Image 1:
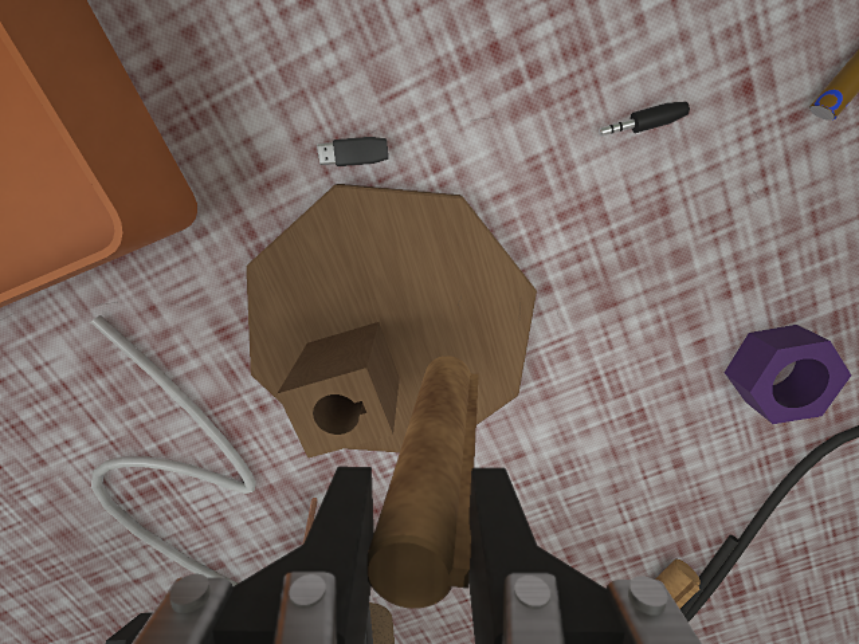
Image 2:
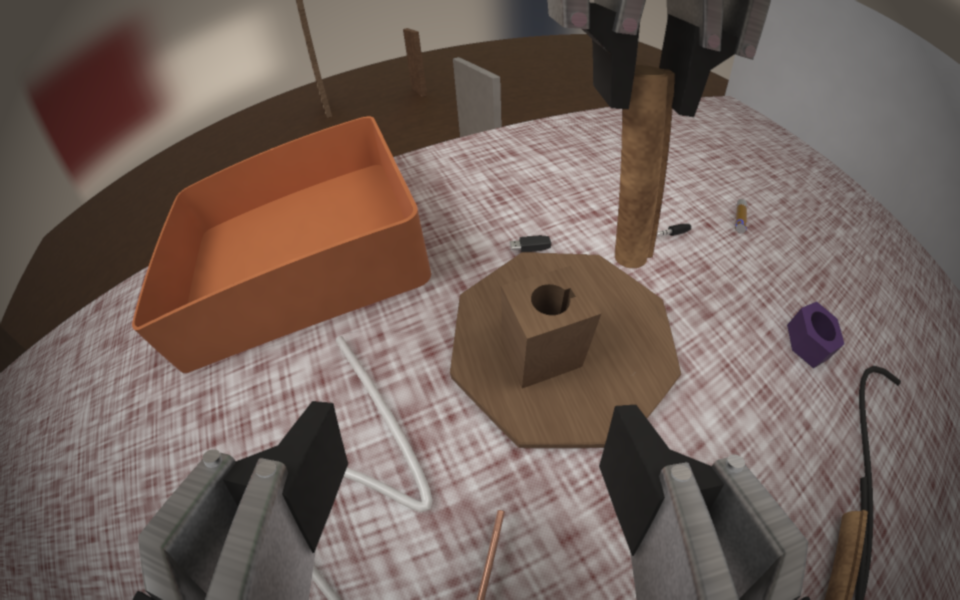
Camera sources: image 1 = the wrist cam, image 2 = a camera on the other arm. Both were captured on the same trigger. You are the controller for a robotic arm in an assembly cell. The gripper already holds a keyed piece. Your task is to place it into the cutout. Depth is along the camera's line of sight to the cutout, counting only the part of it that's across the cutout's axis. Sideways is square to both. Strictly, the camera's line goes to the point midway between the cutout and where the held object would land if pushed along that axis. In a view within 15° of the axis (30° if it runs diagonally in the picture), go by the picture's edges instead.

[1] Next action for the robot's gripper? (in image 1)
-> Swing the keyed piece's rear end 7.5° to the right and 2.3° further from the camera, pivoting on its tip. Turn it 18.2° anticlockwise, as seen from its rear end. Move the keyed piece 37.8 mm to the left and 24.2 mm further from the camera. Then guide it straight in.
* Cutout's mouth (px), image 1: (336, 414)
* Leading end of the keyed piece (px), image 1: (448, 376)
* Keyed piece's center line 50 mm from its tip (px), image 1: (432, 456)
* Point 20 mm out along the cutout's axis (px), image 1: (325, 446)
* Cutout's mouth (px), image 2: (550, 299)
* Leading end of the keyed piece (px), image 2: (630, 258)
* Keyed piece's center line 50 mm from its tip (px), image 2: (640, 163)
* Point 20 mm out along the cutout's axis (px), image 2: (555, 267)
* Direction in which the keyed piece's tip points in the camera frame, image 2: [0.18, 0.66, 0.73]
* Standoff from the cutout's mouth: 5.1 mm
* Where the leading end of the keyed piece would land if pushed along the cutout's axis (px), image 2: (628, 265)
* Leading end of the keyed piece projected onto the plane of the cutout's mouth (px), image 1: (447, 370)
